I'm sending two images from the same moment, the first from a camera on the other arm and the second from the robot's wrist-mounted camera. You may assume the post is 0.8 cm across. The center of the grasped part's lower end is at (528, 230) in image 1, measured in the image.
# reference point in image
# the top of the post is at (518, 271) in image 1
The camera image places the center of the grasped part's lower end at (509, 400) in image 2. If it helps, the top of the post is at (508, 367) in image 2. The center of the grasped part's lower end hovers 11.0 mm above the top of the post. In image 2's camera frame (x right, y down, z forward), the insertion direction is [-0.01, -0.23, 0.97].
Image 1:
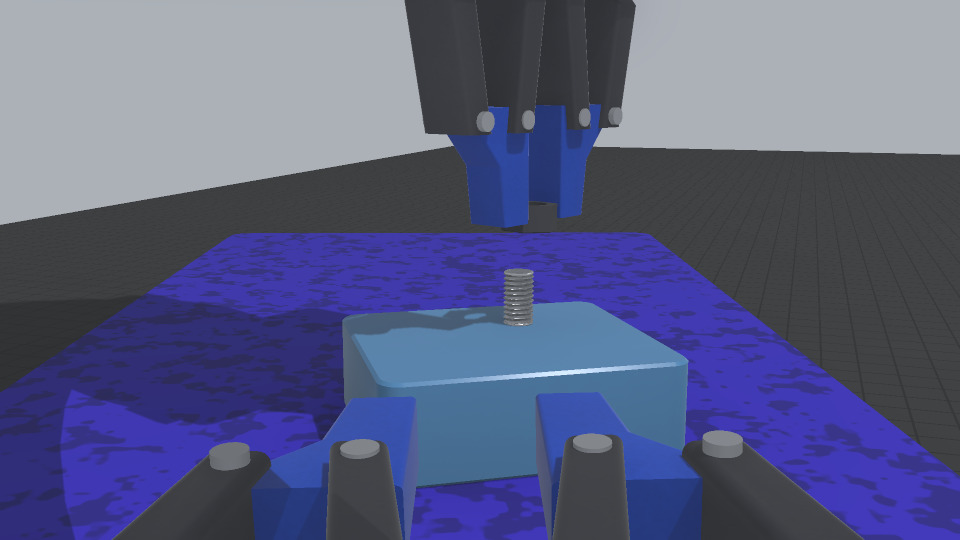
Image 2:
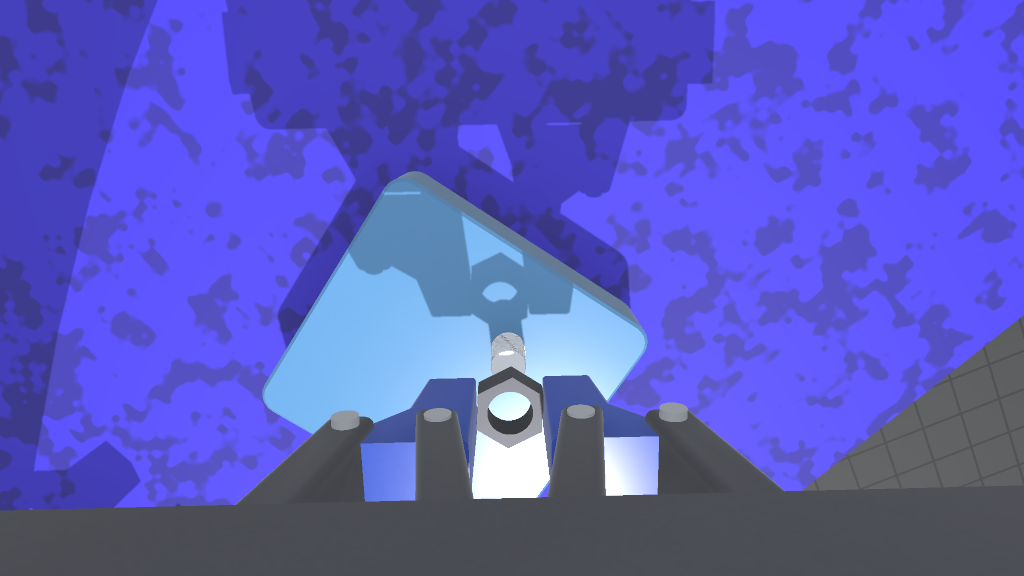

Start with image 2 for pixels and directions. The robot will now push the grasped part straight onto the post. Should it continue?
Not yet. Shift the grasped part 0.32 cm closer to the camera. Then slide it straight on.
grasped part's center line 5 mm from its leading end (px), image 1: (529, 210)
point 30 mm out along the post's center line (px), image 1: (519, 154)
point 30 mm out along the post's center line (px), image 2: (509, 424)
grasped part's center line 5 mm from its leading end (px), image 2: (509, 409)
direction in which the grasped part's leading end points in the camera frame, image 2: [-0.04, -0.23, 0.97]
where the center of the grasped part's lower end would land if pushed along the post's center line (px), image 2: (508, 380)
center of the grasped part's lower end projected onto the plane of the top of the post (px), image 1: (528, 272)
